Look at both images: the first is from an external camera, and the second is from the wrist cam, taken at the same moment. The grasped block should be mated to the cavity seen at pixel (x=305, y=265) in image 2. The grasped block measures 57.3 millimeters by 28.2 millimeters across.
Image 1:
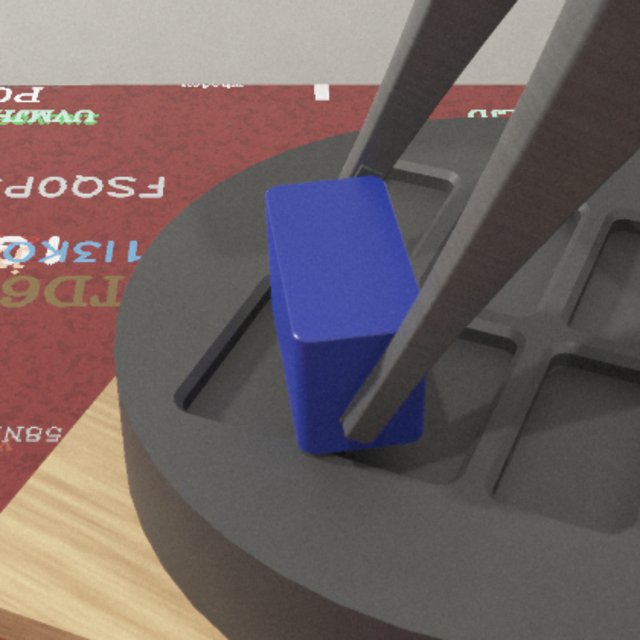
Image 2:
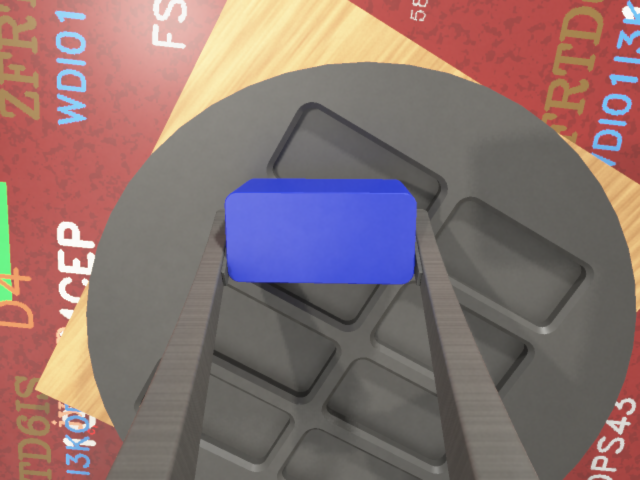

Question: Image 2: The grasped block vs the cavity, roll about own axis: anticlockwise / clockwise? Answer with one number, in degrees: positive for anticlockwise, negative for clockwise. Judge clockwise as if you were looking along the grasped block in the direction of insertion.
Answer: 30
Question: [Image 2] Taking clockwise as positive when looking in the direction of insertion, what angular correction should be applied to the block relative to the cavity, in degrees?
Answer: 30°
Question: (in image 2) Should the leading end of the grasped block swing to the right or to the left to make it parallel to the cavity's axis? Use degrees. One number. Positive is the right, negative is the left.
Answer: -3
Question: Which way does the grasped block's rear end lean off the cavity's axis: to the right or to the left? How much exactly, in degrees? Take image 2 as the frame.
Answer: 3° left
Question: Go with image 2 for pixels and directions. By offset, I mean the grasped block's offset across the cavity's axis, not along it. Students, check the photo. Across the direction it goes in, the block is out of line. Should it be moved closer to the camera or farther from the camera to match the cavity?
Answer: Farther
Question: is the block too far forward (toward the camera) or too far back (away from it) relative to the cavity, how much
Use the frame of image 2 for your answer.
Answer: too far forward, 20 mm
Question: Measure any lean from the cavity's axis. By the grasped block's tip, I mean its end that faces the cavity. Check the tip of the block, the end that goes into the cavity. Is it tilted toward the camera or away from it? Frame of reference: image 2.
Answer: Away from it
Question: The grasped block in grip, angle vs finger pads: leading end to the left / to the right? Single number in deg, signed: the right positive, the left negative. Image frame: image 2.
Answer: 2
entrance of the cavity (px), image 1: (429, 387)
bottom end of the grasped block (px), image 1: (343, 365)
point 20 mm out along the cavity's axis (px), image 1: (436, 319)
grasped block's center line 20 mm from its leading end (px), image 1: (342, 298)
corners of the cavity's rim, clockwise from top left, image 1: (411, 306), (522, 334), (450, 482), (326, 446)
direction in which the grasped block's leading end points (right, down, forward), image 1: [0.04, 0.70, 0.71]
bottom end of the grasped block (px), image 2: (323, 217)
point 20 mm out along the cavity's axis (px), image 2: (304, 285)
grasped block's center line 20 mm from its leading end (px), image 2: (321, 229)
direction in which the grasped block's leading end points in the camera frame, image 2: [0.04, -0.21, 0.98]
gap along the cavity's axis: 3 mm
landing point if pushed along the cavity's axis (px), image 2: (323, 215)
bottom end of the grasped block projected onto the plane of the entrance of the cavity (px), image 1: (343, 375)
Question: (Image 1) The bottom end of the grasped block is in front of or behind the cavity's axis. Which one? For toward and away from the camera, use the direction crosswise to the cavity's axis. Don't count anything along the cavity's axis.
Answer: behind
